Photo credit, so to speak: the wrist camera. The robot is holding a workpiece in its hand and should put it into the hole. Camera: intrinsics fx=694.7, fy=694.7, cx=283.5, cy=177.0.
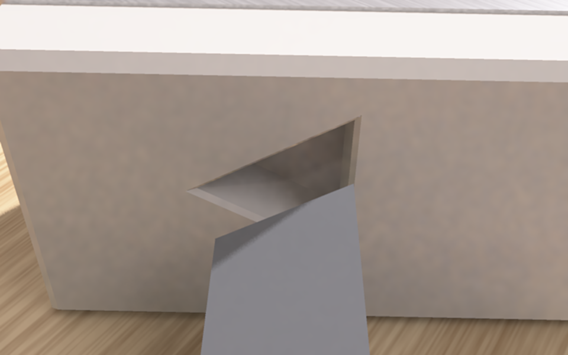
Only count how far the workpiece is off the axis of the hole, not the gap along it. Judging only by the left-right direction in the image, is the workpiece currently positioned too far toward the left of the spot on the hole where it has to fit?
No

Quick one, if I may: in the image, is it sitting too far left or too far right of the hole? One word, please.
right
